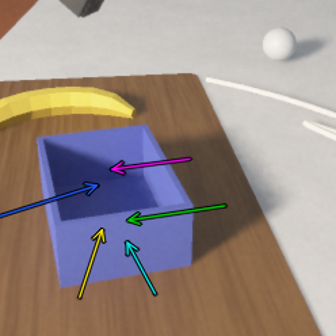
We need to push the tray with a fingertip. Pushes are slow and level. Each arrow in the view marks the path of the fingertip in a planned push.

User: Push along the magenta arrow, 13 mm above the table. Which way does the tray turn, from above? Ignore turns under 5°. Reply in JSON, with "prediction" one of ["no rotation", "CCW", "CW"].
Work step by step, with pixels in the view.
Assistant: The push goes from (190, 159) to (112, 169).
In the view, it goes mostly left.
The center of mass is at (108, 203). Projected to the push's height, it's at (109, 208).
The push's line passes above the center of mass.
Pushing left, above the center of mass, turns it counterclockwise.
Answer: {"prediction": "CCW"}
